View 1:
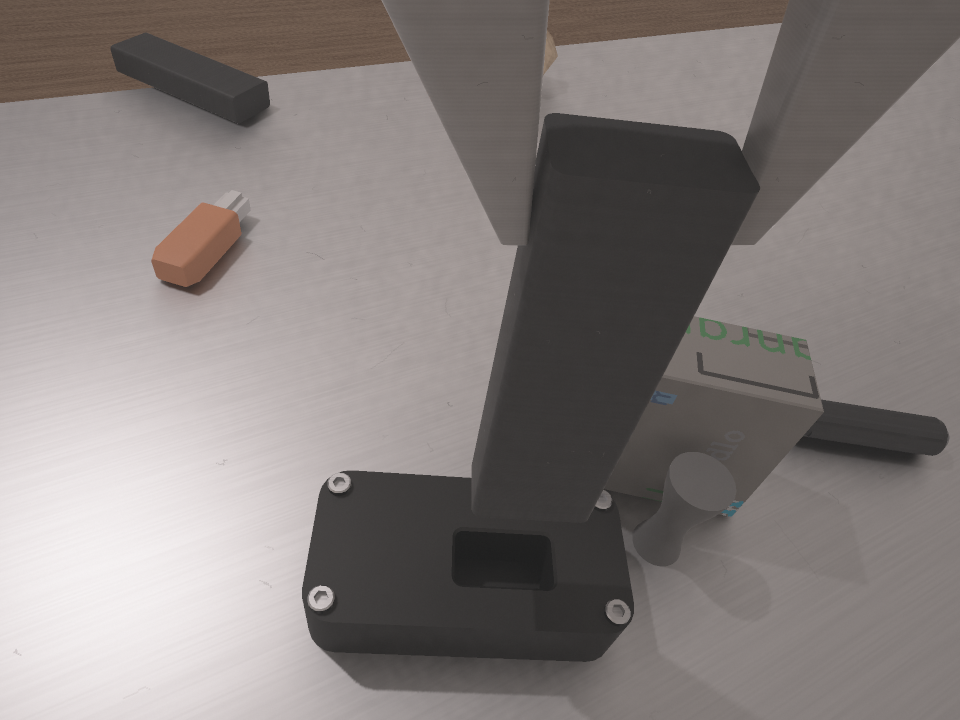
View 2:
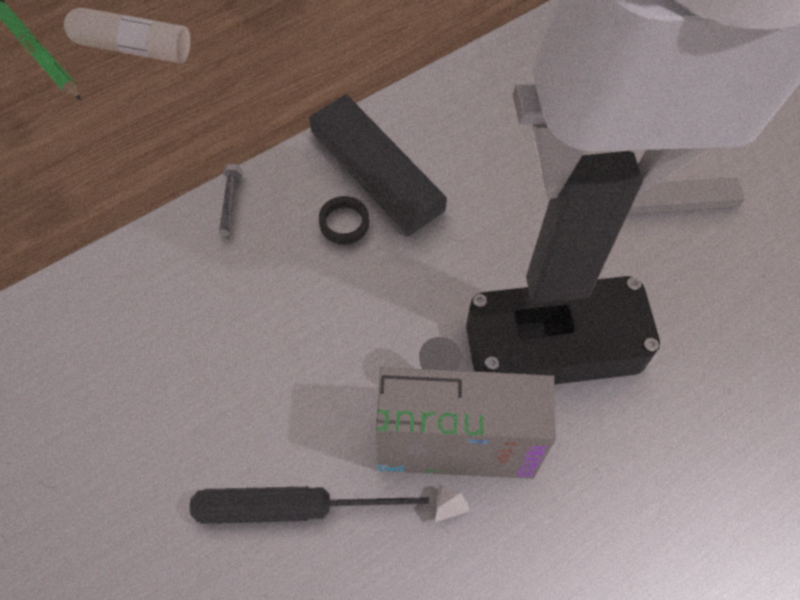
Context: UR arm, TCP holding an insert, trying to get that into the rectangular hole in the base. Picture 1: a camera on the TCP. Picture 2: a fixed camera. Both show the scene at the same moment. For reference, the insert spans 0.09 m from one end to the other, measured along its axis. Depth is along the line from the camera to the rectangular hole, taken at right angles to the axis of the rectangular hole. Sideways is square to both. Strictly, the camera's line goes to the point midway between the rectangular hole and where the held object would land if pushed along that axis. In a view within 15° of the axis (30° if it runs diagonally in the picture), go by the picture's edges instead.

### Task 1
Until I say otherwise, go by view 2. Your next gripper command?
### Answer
It's lined up and straight, so guide it straight in.
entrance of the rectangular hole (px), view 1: (504, 558)
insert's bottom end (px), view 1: (529, 489)
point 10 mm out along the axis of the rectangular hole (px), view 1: (510, 542)
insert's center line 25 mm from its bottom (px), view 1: (550, 429)
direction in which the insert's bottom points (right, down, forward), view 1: [-0.11, 0.66, 0.74]
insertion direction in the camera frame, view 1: [-0.12, 0.66, 0.74]
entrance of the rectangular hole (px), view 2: (544, 320)
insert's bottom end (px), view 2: (558, 285)
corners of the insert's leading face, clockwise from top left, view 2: (524, 273), (583, 267), (591, 297), (531, 303)
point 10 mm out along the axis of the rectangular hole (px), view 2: (548, 311)
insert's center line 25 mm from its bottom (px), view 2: (568, 258)
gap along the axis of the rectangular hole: 3.8 cm
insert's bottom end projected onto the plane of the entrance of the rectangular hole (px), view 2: (544, 320)
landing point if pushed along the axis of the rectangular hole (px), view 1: (504, 557)
